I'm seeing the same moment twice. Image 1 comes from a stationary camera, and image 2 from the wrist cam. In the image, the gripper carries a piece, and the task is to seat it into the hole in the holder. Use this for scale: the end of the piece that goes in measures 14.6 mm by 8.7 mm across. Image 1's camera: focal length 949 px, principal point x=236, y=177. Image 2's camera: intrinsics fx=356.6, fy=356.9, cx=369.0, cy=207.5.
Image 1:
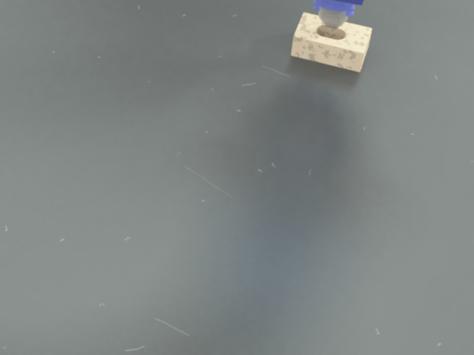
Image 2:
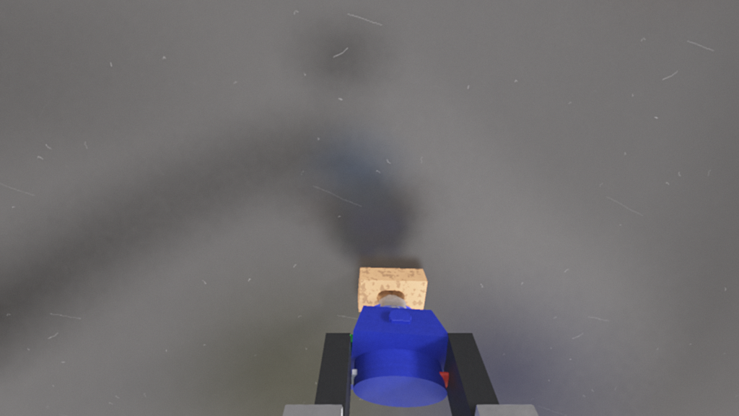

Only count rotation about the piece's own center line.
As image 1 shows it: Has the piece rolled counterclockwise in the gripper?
no
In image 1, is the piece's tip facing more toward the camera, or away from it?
away
